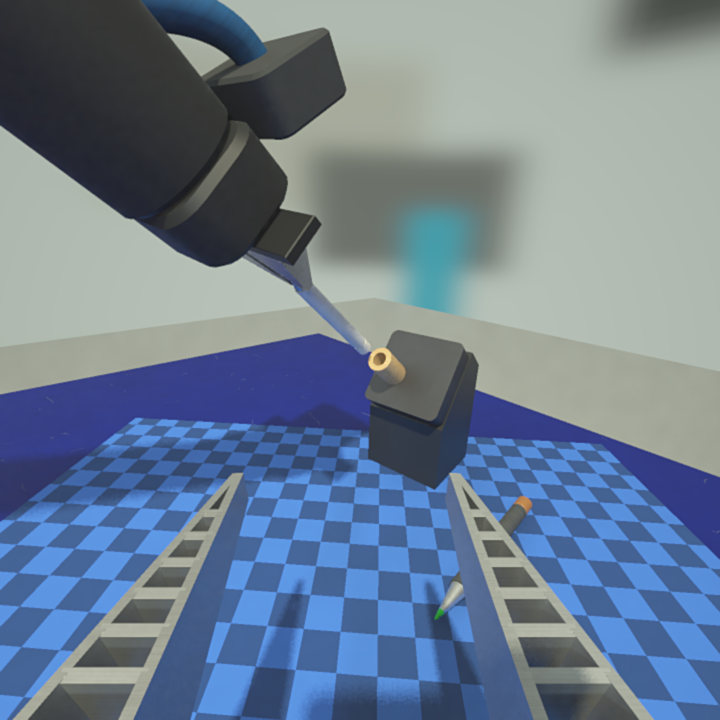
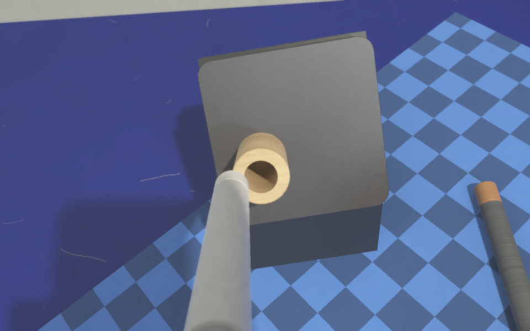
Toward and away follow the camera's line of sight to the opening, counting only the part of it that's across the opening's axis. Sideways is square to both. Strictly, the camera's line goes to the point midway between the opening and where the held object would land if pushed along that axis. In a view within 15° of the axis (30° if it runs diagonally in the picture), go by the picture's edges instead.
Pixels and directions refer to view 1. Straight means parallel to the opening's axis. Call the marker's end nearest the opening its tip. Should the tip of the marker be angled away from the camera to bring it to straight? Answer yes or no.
no

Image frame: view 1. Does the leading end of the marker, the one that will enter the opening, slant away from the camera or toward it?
away

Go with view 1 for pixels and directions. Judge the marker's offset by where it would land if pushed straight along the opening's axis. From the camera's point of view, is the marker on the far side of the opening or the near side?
The far side

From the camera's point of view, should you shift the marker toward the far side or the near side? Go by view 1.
The near side

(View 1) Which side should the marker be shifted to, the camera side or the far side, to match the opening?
The camera side, 9.3 mm.
